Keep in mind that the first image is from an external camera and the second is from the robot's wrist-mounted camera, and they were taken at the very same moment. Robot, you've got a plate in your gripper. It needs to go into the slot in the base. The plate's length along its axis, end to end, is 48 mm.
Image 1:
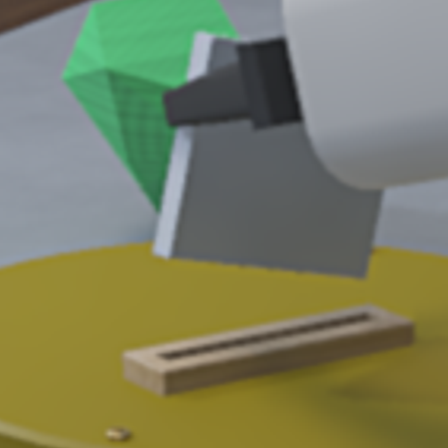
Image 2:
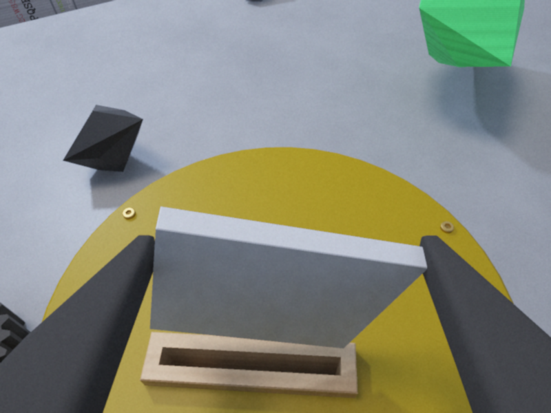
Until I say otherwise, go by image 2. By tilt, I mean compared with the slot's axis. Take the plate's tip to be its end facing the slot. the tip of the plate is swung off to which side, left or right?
left
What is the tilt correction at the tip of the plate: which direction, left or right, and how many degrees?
Right, 15.1°
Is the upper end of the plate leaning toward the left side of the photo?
No
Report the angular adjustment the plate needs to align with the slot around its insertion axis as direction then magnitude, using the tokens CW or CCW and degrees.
CW 2.9
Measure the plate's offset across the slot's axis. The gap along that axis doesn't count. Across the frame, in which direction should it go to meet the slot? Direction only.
left
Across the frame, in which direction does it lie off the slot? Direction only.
right
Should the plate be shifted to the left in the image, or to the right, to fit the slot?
It should be shifted to the left.
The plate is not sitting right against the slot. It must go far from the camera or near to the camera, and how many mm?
Near to the camera, by 4 mm.
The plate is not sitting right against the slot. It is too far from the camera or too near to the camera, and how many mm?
Too far from the camera, by 4 mm.
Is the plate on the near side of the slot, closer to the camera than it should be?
No
